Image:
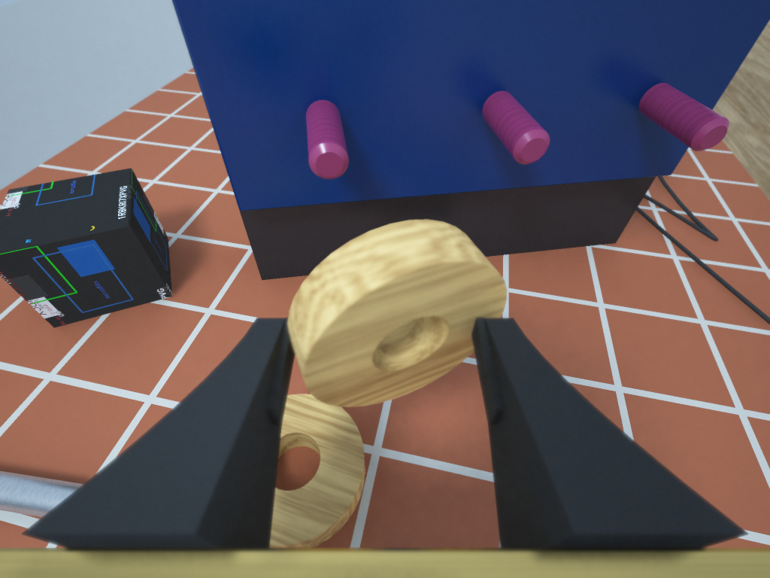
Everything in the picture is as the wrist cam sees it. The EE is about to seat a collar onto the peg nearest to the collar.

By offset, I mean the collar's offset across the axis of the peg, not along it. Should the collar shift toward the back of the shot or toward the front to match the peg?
Toward the front
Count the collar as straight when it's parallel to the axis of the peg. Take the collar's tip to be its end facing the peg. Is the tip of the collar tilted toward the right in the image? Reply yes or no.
no
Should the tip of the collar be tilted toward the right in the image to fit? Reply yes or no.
yes
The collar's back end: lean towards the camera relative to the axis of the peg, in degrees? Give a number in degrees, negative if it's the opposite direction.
-2
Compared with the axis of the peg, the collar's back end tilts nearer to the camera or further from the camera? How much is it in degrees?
Further, 2°
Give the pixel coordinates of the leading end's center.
[387, 302]
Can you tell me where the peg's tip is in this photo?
[329, 164]
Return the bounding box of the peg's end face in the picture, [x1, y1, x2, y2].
[315, 151, 343, 177]
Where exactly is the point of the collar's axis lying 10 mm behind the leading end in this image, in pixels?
[405, 333]
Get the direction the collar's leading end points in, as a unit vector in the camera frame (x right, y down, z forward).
[-0.39, -0.69, 0.60]
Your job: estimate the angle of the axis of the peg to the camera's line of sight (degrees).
30°
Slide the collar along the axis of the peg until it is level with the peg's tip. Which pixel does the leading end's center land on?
[364, 194]
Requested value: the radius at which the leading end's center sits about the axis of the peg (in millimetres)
15.3 mm
